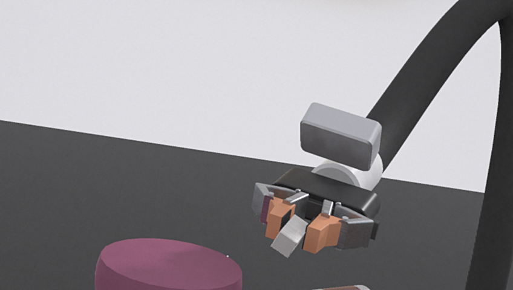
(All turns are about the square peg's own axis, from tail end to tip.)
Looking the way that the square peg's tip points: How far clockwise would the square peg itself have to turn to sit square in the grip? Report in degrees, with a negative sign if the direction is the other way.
19

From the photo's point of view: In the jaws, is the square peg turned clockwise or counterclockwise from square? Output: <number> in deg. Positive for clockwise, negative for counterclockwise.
19
